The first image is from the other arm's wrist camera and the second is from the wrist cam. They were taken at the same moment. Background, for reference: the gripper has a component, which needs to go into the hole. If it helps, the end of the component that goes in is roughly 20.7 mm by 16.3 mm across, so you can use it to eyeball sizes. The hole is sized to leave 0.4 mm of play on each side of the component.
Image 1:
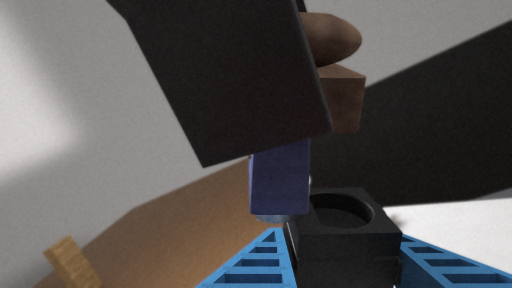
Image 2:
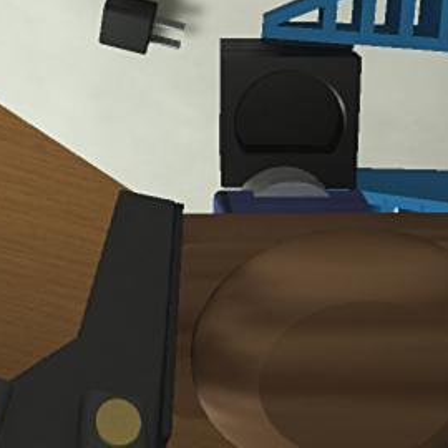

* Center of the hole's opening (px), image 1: (335, 207)
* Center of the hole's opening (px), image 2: (289, 124)

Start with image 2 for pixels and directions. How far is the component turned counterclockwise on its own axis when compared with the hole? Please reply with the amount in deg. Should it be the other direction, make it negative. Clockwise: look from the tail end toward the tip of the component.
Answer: -1
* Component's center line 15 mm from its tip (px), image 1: (275, 158)
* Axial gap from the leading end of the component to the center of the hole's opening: 1.0 mm
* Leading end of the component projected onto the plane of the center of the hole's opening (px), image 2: (280, 211)
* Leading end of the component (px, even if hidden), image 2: (281, 213)
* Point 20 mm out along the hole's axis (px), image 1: (340, 144)

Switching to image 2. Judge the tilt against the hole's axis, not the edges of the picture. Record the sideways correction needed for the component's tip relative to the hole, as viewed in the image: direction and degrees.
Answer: Right, 5°
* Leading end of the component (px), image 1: (273, 203)

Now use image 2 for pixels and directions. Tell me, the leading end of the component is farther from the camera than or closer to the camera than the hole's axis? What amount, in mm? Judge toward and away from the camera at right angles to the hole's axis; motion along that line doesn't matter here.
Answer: Farther, 17.3 mm

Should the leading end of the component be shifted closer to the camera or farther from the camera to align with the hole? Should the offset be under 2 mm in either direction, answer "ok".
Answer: Closer
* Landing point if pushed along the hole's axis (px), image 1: (273, 206)
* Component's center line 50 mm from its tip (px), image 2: (355, 368)
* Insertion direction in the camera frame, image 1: [0.00, 0.96, 0.29]
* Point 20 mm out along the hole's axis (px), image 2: (303, 157)
